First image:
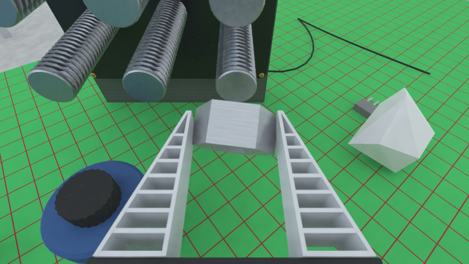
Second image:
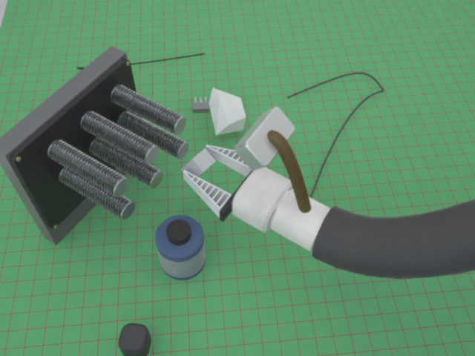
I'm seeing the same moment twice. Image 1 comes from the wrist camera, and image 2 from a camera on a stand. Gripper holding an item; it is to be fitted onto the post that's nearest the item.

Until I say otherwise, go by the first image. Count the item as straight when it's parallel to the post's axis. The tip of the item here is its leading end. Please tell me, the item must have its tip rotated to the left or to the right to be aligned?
To the left.
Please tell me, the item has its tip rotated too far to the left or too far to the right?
Too far to the right.
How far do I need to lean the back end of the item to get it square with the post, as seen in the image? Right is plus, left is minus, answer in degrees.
8°
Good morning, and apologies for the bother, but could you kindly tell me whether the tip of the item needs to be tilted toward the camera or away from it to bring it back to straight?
Away
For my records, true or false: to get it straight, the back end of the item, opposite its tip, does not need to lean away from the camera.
True
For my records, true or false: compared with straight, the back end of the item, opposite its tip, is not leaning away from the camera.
False
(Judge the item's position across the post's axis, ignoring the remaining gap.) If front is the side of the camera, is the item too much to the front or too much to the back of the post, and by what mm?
Too much to the back, 5.3 mm.
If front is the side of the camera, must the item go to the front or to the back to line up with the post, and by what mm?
To the front, 5.3 mm.
